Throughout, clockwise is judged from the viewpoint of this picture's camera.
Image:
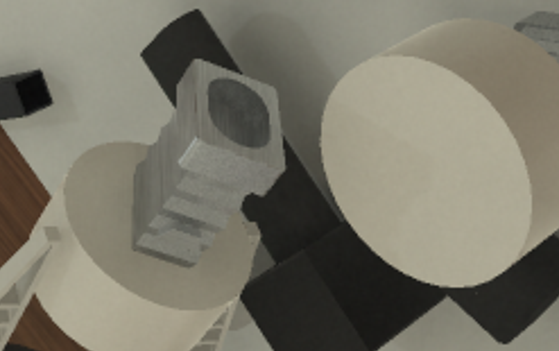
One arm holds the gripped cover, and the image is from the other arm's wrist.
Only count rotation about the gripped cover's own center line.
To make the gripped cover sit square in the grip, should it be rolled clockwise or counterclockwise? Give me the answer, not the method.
Counterclockwise
